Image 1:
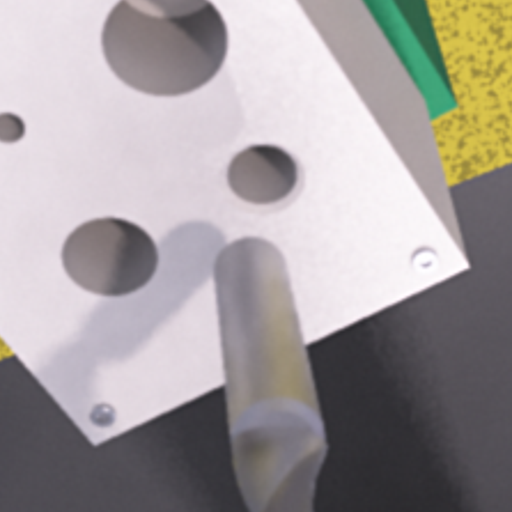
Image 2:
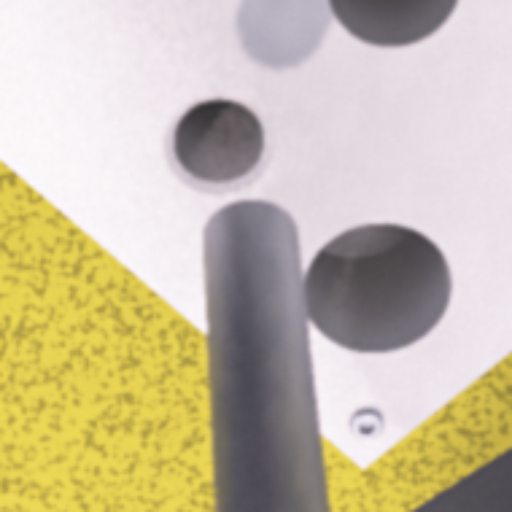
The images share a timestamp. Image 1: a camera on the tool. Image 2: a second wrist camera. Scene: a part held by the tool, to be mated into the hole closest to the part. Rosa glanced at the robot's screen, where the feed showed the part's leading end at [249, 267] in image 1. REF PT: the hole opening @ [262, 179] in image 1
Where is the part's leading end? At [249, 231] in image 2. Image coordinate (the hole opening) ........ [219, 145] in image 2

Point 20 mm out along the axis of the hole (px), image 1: [267, 251]
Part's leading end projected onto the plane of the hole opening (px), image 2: [241, 142]
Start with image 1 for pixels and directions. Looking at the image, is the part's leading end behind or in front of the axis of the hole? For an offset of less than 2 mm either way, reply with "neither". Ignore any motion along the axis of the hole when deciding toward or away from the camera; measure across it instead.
neither
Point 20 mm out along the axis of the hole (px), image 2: [223, 217]
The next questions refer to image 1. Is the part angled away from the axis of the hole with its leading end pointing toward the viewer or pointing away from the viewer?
Away
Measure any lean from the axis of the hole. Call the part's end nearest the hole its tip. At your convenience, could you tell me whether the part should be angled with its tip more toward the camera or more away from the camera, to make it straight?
Toward
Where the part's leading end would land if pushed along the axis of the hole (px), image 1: [245, 177]
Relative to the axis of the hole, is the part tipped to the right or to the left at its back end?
Right
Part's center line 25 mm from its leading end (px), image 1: [262, 346]
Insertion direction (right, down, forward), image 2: [0.00, -0.49, 0.87]
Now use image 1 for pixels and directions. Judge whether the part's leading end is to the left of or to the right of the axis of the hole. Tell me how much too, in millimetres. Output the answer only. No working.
2.8 mm left
